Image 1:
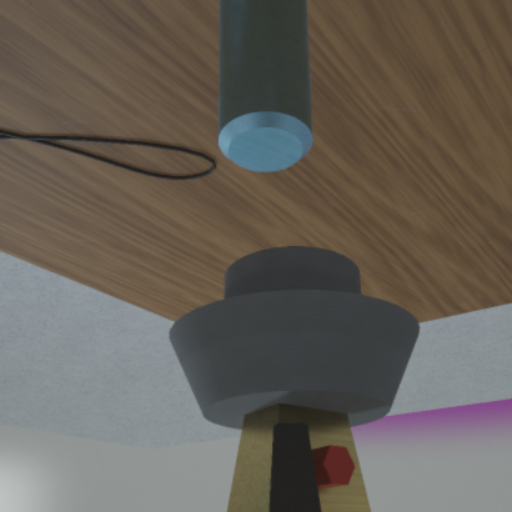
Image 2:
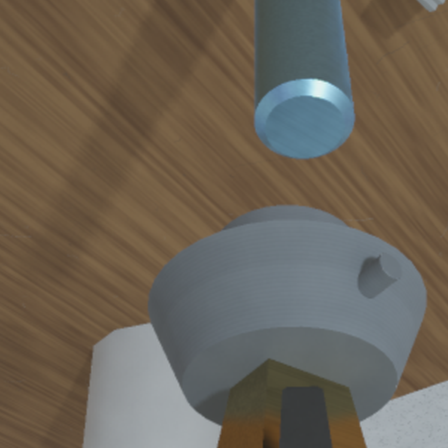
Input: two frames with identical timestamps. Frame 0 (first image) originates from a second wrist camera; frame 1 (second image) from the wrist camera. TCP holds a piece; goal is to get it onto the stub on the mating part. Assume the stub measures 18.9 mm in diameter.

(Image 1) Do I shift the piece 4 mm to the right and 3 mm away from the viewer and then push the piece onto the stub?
Not yet. That move goes the wrong way. Shift the piece 4 mm to the left and 3 mm away from the viewer. Then slide it straight on.
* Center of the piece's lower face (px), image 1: (291, 277)
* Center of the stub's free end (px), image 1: (265, 150)
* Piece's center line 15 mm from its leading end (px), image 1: (294, 355)
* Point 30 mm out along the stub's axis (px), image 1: (268, 289)
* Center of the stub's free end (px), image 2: (304, 128)
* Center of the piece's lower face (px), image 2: (285, 255)
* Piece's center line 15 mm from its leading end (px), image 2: (287, 329)
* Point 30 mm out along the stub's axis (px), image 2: (312, 248)
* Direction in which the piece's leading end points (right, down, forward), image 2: [-0.02, -0.79, 0.61]
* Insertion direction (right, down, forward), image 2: [-0.02, -0.78, 0.62]
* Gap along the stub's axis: 29 mm
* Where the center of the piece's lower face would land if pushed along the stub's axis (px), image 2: (281, 140)
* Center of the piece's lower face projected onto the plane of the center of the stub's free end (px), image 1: (287, 141)
